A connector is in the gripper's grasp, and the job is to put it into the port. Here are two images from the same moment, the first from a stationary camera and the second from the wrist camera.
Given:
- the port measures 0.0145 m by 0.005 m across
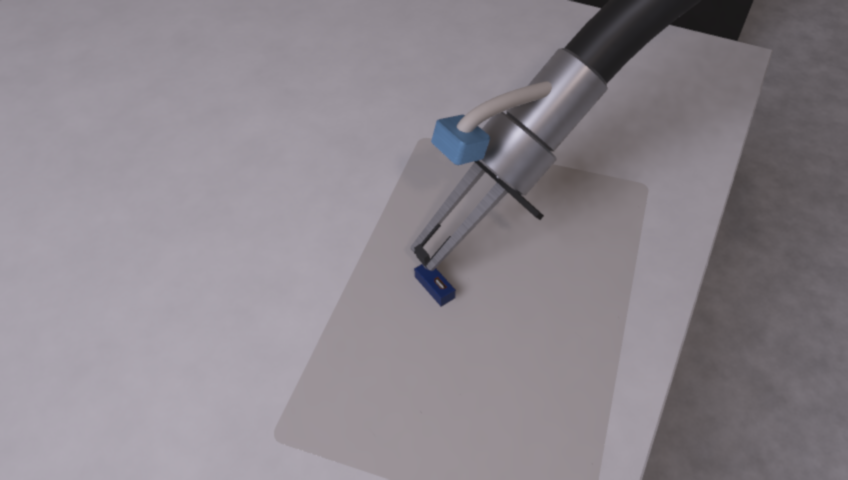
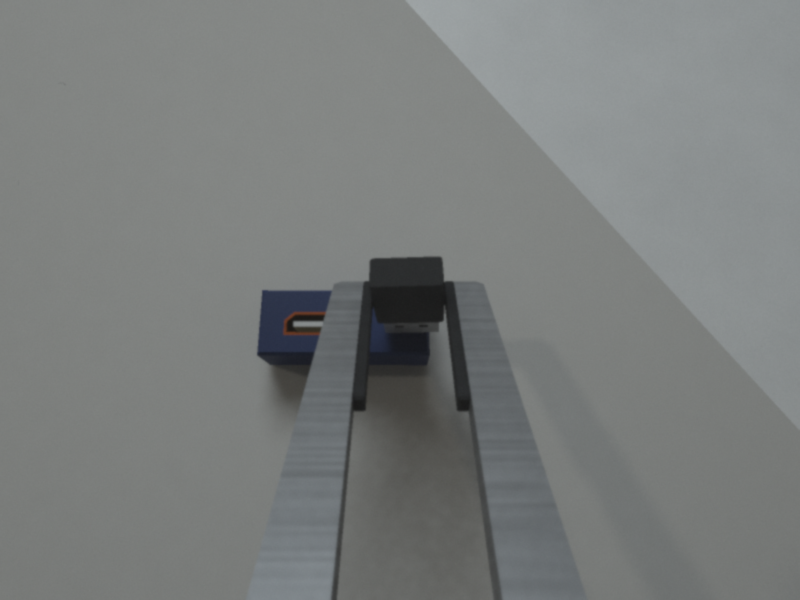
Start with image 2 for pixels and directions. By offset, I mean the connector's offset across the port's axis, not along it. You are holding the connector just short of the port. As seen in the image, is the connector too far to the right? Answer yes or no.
Yes

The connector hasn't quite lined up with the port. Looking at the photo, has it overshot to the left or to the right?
It has overshot to the right.

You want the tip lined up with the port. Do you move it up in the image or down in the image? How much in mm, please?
Up, 1.0 mm

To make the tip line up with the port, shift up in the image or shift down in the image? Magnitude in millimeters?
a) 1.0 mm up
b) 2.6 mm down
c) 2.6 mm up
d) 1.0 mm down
a

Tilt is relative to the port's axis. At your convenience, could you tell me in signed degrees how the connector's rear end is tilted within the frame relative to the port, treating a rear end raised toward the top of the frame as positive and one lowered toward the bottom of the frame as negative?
+10°

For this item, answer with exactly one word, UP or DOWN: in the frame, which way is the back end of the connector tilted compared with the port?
UP

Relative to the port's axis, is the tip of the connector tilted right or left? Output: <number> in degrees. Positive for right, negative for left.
4

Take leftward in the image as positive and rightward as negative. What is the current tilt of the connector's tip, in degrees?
-4°

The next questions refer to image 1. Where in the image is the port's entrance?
[439, 283]

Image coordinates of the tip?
[425, 264]

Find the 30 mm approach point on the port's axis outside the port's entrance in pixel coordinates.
[439, 265]

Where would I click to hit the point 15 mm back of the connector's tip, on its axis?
[423, 257]

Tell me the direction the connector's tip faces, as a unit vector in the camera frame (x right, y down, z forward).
[0.13, 0.50, 0.86]

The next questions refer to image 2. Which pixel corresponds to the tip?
[412, 325]

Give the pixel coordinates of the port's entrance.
[313, 323]

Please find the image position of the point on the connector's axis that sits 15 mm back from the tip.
[409, 299]

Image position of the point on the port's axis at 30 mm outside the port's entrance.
[292, 288]

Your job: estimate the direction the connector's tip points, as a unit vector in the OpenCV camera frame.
[0.07, 0.45, 0.89]

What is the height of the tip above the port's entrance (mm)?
2.0 mm

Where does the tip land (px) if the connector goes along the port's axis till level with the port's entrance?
[412, 326]

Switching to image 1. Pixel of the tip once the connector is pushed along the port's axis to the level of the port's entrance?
[425, 265]

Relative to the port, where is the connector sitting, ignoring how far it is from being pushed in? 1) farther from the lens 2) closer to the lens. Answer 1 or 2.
1

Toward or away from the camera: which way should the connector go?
Toward the camera
